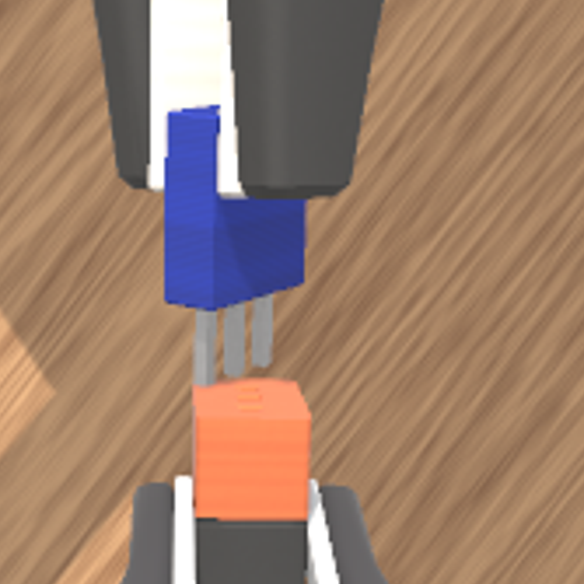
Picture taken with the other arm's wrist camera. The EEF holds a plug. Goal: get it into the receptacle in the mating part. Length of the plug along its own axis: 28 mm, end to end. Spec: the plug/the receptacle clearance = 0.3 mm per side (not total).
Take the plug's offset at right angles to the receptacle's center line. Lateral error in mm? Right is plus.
-1.6 mm

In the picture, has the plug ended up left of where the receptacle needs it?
Yes

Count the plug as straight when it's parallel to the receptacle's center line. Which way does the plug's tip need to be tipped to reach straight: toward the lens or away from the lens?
Toward the lens, by 6°.

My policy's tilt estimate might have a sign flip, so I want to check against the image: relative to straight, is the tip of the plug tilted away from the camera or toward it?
The tip is tilted away from the camera.

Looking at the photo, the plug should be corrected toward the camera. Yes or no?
Yes

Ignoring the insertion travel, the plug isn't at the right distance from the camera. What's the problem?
It's too far from the camera.

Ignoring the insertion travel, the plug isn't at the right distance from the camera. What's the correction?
Bring it closer to the camera.
